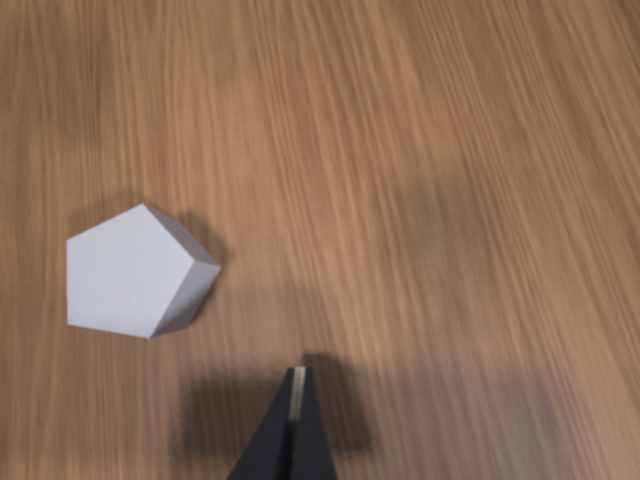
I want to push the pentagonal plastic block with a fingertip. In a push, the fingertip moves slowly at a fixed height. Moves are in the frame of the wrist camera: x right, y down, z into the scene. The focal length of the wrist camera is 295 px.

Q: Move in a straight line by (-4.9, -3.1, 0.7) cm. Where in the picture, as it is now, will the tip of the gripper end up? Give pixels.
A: (169, 287)

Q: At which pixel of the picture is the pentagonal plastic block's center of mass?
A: (146, 274)

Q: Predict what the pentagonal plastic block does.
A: It slides along with almost no turn.
